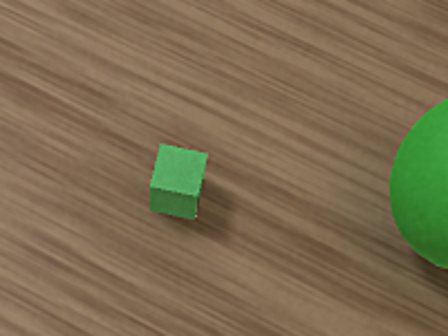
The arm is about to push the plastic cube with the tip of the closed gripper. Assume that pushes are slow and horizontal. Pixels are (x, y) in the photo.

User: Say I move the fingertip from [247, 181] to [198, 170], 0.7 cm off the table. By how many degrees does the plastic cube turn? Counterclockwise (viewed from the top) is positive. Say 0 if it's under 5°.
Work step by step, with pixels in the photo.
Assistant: In the photo, it goes mostly left.
The center of mass is at [178, 182]. Projected to the push's height, it's at [177, 187].
The push's line passes above the center of mass.
Pushing left, above the center of mass, turns it counterclockwise.
Answer: 27
